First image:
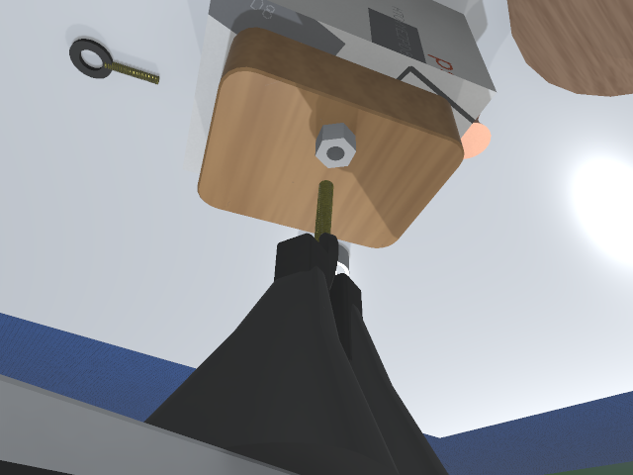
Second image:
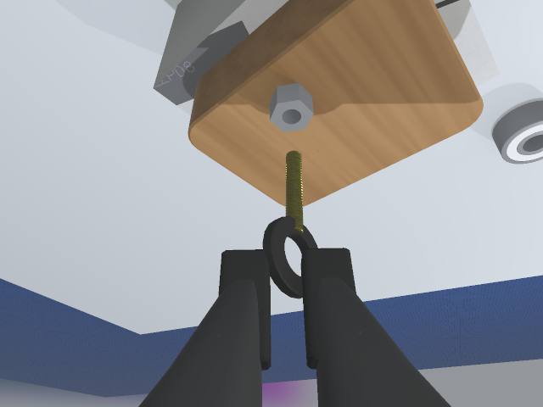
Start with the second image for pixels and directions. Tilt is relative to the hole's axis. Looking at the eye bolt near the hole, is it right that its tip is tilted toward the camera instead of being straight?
Yes
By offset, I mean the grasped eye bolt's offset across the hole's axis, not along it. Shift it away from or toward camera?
Toward
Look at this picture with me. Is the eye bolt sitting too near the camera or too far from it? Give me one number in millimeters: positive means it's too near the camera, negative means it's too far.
-2.9 mm
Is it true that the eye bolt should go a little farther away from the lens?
No
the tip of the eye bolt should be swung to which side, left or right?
left
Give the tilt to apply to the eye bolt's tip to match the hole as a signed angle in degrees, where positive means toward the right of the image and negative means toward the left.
-2°
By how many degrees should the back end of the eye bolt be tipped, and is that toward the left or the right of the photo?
2°, toward the right.
